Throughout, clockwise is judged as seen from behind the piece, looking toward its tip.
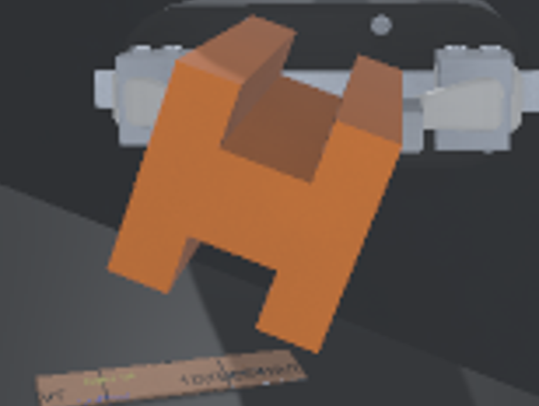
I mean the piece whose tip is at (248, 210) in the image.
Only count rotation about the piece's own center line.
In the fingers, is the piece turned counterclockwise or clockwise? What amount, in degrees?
counterclockwise, 20°
